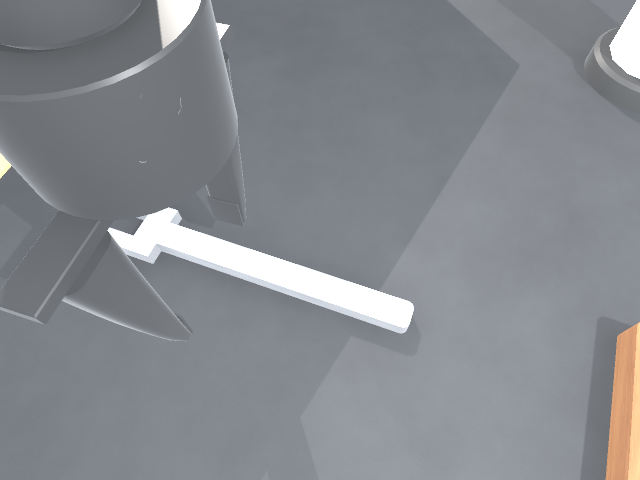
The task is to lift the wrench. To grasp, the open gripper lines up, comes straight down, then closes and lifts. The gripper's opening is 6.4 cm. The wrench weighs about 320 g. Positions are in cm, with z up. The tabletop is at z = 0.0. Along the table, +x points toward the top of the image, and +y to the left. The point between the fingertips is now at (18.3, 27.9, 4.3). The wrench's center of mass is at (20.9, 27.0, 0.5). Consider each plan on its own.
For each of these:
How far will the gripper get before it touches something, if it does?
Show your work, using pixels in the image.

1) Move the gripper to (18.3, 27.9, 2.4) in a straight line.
Path of the gripper's tip: (205, 271) to (212, 286)
Height above the table: 4.3 cm to 2.4 cm
Nothing is in the way.
Answer: All the way

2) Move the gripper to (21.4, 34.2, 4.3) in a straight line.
Path of the gripper's tip: (205, 271) to (103, 223)
Height above the table: 4.3 cm to 4.3 cm
Nothing is in the way.
Answer: All the way
